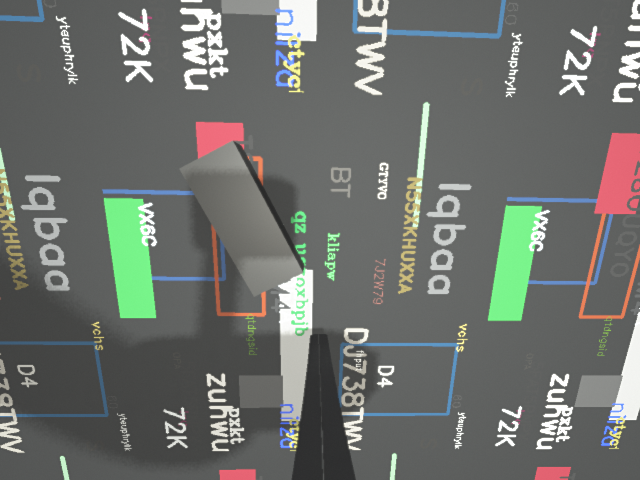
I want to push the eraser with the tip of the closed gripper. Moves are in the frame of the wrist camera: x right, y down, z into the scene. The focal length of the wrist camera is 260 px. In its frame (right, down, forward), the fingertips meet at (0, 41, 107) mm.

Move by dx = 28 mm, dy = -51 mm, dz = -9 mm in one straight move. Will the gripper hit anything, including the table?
No.

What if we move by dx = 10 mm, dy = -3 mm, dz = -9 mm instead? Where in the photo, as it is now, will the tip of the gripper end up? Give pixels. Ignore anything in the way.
(345, 340)
